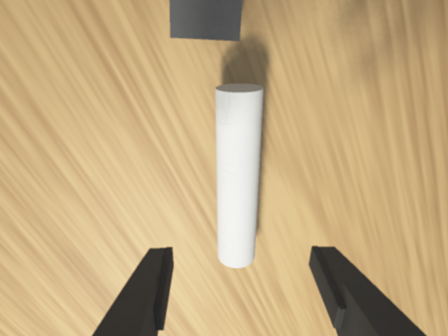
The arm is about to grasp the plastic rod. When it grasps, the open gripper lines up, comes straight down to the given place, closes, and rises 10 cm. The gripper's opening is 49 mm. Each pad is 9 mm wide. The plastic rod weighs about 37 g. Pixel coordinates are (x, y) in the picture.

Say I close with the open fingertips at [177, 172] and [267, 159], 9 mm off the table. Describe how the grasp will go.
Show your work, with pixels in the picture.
Way in: clear.
The fingers overlap it by 14 mm from their tips.
Width at the pads: 23 mm
Once gripped, the pads press on it head-on.
Weight: about 37 g
Center of mass: [237, 182], 10 mm horizontally from the middle of where it's gripped
The pads can hold that.
Answer: It's held firmly, and lifts cleanly.
